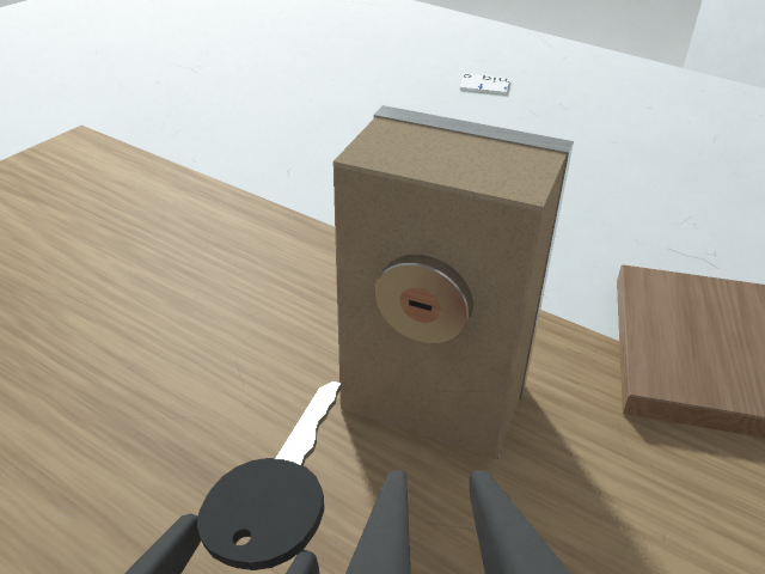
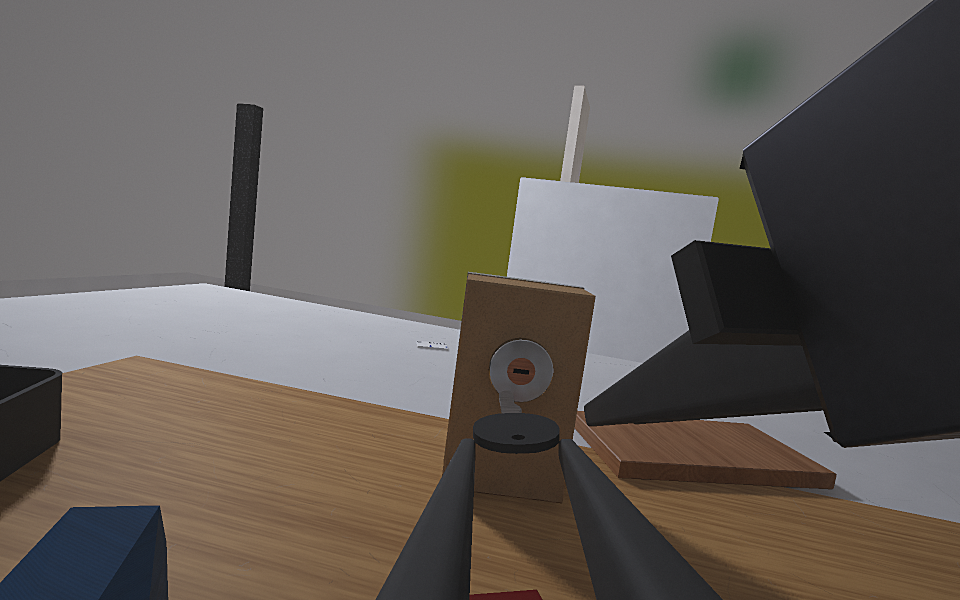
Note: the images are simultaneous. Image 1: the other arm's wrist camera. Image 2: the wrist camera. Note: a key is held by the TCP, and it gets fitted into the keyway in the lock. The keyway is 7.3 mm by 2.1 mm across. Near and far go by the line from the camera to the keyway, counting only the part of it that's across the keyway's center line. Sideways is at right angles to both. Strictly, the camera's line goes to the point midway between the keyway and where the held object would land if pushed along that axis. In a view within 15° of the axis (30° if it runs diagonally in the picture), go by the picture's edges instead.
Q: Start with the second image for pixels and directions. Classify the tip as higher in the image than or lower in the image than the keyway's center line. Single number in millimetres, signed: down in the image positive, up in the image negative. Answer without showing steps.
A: -2
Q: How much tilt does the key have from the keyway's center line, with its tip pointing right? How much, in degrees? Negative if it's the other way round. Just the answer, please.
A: -1
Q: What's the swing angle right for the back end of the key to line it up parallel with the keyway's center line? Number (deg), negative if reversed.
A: -1
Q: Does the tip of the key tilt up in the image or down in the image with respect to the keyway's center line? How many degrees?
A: 0°
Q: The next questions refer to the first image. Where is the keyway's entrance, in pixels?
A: (420, 305)
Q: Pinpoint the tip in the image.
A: (337, 384)
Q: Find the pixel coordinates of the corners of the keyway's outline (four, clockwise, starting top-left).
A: (408, 299), (432, 305), (431, 311), (408, 304)
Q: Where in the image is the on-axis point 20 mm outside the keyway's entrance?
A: (395, 347)
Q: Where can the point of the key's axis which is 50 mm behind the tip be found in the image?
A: (240, 545)
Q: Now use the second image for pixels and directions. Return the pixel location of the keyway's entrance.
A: (521, 371)
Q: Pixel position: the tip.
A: (507, 392)
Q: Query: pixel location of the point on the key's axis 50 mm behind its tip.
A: (518, 443)
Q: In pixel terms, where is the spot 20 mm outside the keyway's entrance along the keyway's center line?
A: (524, 383)
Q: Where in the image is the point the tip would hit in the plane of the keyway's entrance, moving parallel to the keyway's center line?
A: (503, 366)
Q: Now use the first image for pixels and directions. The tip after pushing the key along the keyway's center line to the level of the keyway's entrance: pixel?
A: (393, 295)
